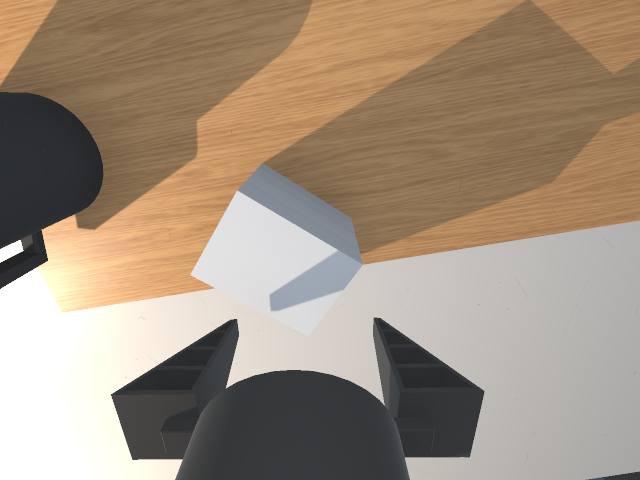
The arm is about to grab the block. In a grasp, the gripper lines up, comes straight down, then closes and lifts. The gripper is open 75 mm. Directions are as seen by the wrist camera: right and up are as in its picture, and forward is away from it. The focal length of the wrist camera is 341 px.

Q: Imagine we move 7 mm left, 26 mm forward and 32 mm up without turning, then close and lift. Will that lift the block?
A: No.

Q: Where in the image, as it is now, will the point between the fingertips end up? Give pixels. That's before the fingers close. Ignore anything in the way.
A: (296, 264)

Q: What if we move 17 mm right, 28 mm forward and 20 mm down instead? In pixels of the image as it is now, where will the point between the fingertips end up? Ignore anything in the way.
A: (333, 346)

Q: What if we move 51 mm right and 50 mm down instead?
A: (397, 416)
